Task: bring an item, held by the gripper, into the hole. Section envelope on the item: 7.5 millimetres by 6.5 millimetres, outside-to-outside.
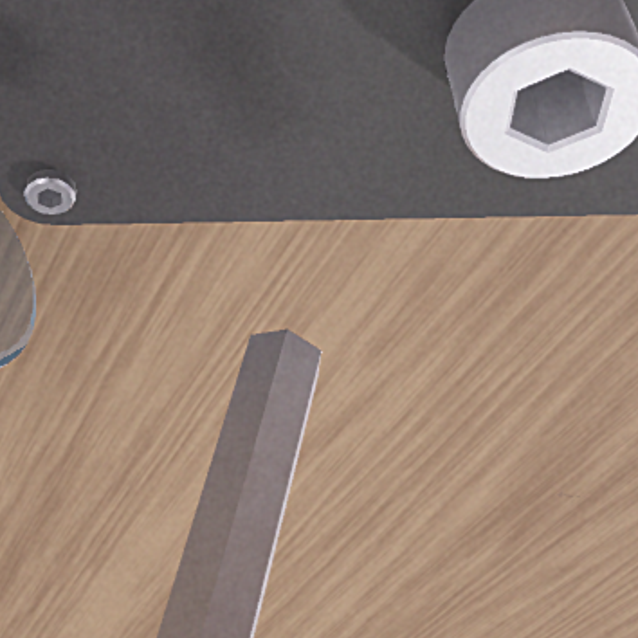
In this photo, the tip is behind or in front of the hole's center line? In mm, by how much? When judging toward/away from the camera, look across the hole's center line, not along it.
14.1 mm behind
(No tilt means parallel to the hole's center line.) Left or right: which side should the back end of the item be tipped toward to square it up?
Right
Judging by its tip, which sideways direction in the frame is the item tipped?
Right
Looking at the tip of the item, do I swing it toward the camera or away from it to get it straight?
Toward
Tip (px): x=285, y=352
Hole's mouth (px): x=558, y=111
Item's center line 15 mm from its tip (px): x=247, y=488
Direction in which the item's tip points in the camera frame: [0.29, -0.65, 0.70]
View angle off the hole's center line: 44°
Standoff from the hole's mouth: 9.8 mm
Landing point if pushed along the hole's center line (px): x=279, y=271
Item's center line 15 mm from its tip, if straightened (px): x=295, y=498
